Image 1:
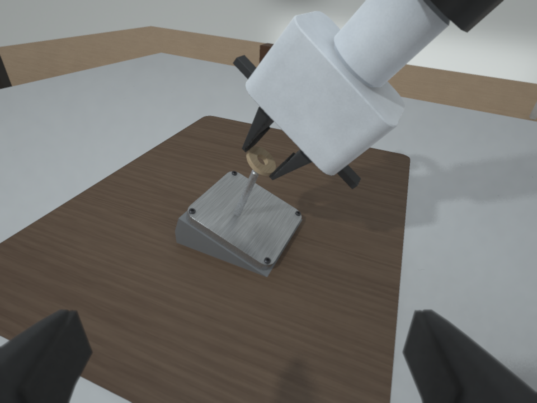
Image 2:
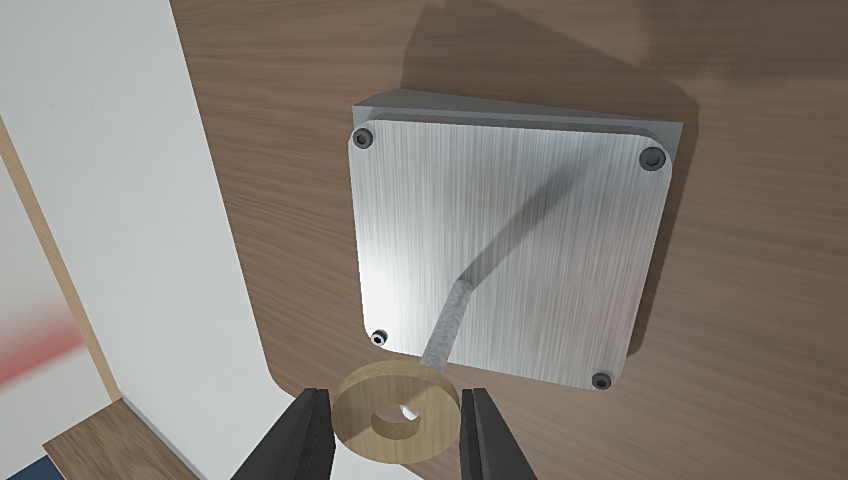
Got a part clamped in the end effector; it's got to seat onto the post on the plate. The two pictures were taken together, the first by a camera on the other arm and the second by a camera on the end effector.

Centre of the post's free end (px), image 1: (256, 171)
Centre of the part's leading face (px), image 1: (259, 162)
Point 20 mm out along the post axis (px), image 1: (264, 152)
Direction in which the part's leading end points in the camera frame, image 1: [-0.57, 0.49, 0.65]
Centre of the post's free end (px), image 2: (412, 413)
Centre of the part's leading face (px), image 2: (397, 406)
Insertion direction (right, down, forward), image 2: [0.29, -0.45, 0.84]
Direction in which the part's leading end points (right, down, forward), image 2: [0.00, -0.48, 0.88]
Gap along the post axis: 4.8 mm
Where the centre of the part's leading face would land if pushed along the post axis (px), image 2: (404, 389)
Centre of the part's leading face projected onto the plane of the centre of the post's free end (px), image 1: (257, 166)

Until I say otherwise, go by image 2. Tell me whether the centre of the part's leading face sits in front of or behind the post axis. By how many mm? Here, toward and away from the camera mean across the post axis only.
6.0 mm in front

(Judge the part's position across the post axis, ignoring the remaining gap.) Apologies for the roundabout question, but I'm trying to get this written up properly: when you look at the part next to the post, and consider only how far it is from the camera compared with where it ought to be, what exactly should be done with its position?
Move it farther from the camera

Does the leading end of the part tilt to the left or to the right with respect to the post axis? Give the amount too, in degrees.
16 deg left

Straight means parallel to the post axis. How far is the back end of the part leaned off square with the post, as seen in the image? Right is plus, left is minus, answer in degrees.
16°

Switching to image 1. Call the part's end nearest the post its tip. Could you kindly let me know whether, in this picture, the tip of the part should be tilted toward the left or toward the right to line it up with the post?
The tip should be tilted toward the right.

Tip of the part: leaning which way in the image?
Left
